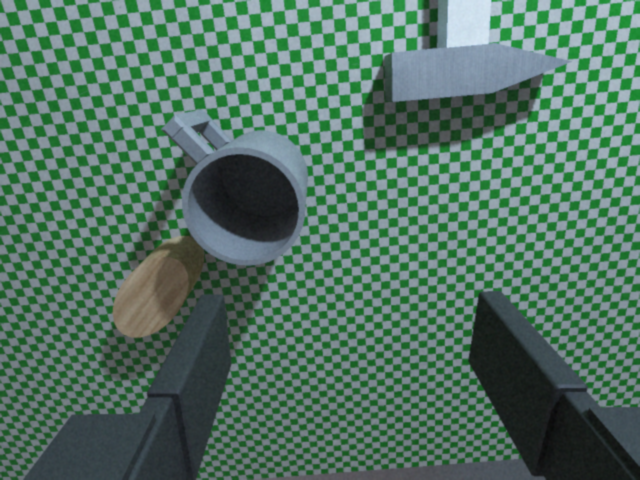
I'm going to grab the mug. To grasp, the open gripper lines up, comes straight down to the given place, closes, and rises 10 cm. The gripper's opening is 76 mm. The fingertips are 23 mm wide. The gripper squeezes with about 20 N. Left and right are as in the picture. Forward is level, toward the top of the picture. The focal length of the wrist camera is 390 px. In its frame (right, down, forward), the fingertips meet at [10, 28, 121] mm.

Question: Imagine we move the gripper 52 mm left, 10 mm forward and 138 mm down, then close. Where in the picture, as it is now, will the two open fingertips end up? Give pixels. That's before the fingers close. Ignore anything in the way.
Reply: [189, 190] and [310, 189]

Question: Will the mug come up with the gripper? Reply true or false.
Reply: true
